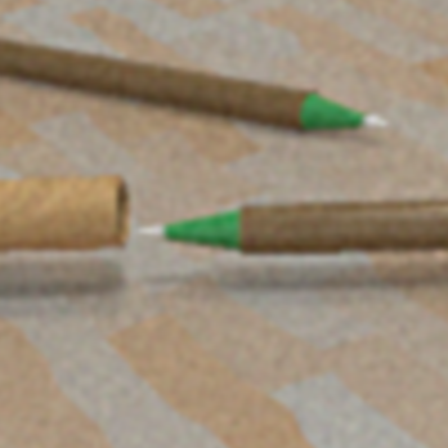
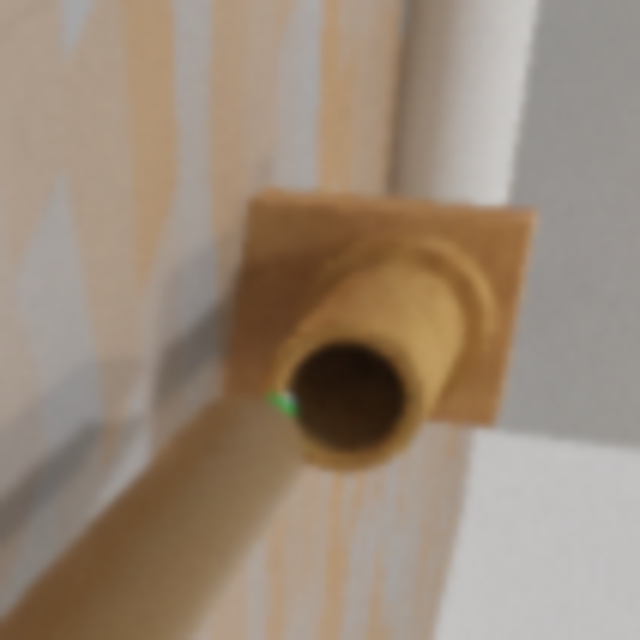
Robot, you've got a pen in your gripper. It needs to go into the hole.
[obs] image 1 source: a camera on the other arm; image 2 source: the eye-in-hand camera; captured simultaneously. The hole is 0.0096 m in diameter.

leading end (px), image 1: [137, 233]
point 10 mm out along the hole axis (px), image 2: [324, 426]
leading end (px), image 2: [284, 399]
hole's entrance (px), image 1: [123, 212]
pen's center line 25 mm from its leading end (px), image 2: [224, 475]
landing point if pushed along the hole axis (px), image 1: [126, 233]
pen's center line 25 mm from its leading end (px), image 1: [278, 229]
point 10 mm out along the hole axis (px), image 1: [179, 210]
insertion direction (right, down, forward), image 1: [-0.99, 0.03, 0.13]
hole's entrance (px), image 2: [343, 398]
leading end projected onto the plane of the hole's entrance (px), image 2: [289, 394]
